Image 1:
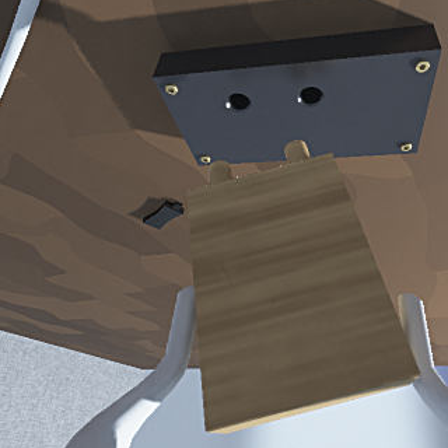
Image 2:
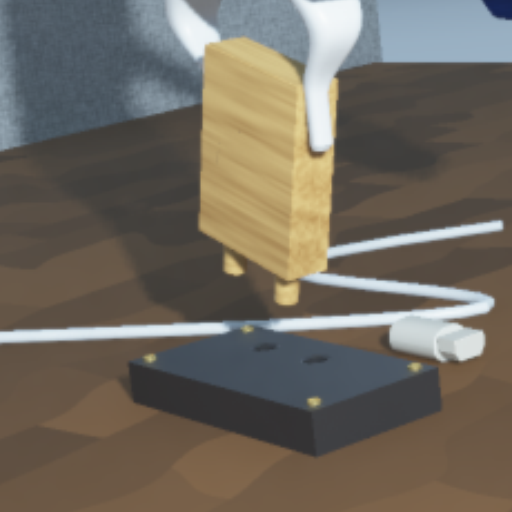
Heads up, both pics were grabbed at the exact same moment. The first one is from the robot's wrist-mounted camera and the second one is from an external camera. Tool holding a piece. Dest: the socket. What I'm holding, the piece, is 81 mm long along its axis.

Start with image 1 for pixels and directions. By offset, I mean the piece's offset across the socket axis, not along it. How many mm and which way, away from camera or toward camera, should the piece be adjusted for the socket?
6.1 mm toward the camera.
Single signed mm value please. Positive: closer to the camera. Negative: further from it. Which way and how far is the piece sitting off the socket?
-6.1
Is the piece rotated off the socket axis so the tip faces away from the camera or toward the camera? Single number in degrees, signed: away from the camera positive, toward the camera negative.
3
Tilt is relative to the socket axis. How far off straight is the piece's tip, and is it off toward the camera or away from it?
3°, away from the camera
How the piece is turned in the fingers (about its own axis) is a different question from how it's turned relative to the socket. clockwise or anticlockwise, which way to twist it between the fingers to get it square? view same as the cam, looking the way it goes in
clockwise
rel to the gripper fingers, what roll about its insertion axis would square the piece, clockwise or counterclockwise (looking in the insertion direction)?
clockwise
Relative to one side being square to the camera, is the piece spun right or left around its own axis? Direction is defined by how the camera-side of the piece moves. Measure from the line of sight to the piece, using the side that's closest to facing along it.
left
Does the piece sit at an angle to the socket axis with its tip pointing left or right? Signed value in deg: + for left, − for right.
15
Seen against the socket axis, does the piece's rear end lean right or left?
right
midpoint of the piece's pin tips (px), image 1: (256, 156)
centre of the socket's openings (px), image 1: (274, 100)
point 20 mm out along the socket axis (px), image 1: (270, 138)
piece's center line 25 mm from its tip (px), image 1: (270, 213)
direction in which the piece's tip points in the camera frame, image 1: [-0.21, -0.79, 0.58]
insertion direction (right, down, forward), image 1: [0.05, -0.82, 0.57]
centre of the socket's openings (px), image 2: (289, 352)
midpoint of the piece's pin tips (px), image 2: (260, 286)
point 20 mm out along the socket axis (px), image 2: (283, 296)
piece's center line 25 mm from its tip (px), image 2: (263, 218)
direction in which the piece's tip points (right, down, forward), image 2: [-0.10, 0.91, 0.40]
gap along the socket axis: 24.3 mm
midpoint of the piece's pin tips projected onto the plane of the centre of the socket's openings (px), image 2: (268, 354)
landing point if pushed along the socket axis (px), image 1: (261, 110)
